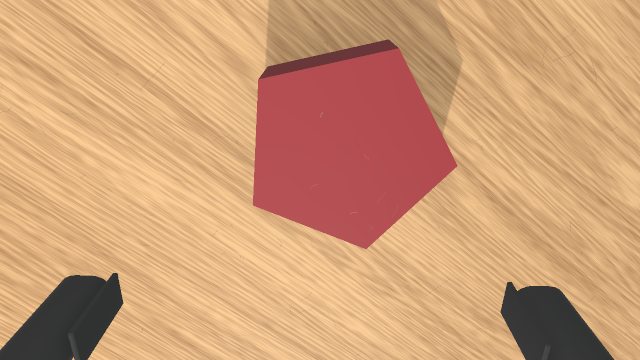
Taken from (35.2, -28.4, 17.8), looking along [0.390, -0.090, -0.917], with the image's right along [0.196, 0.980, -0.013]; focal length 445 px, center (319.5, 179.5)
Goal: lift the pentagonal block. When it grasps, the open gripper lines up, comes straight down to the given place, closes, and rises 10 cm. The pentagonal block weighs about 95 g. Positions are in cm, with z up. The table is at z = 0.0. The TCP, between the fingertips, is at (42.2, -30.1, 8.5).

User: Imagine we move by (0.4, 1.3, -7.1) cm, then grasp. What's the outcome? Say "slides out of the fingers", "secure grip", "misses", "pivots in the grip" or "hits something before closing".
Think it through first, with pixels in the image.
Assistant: Open fingertips: (227, 181) and (471, 186)
Their height above the table: 1.5 cm
Way in: clear.
The fingers overlap it by 1.2 cm from their tips.
Width at the pads: 6.4 cm
Once gripped, the pads press on it about 20° from head-on.
Weight: about 95 g
Center of mass: (345, 143), 1.7 cm horizontally from the middle of where it's gripped
The pads can hold that.
Answer: secure grip
